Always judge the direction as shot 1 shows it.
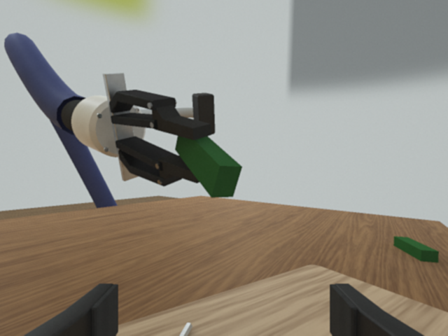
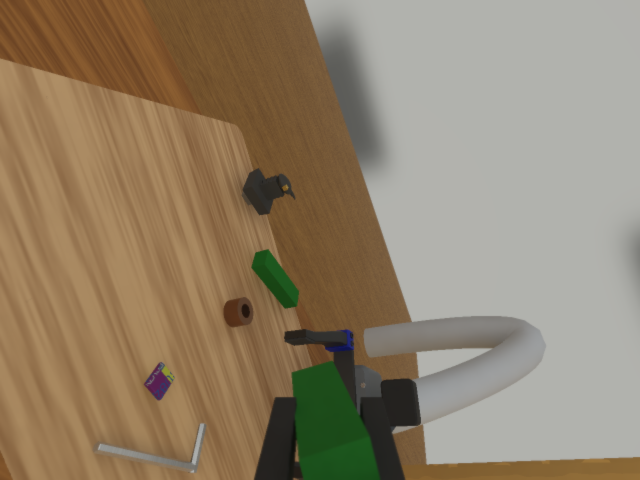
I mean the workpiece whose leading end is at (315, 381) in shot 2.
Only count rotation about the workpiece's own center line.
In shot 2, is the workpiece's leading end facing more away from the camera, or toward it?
away
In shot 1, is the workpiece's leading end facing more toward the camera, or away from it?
toward
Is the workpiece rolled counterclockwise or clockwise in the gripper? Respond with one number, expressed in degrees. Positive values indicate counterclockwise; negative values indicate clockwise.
-14
